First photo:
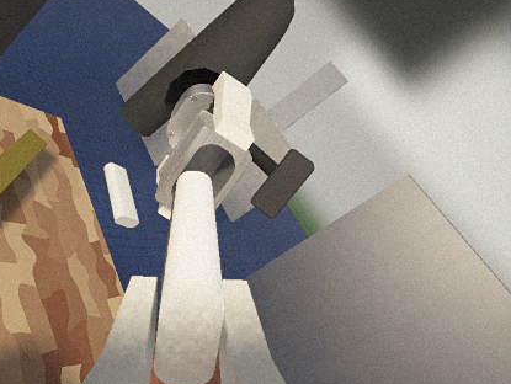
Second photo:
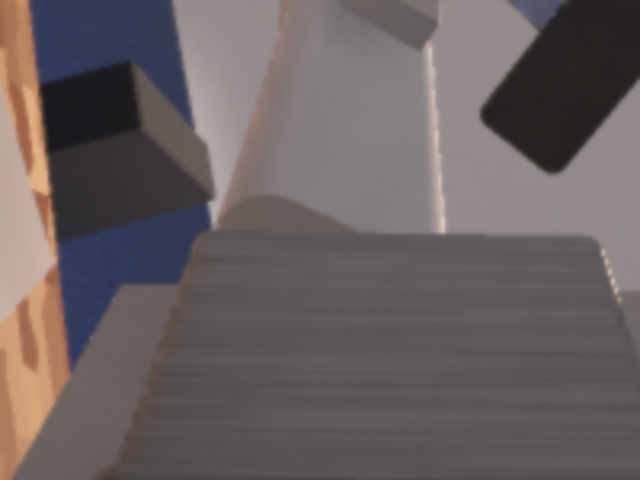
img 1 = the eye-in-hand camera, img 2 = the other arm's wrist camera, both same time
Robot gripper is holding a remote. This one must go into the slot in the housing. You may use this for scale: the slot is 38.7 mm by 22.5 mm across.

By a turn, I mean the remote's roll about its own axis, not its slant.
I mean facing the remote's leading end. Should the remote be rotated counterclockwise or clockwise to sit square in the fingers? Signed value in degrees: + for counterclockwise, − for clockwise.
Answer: -4

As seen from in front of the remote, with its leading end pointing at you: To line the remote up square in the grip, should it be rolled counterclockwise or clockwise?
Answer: Clockwise
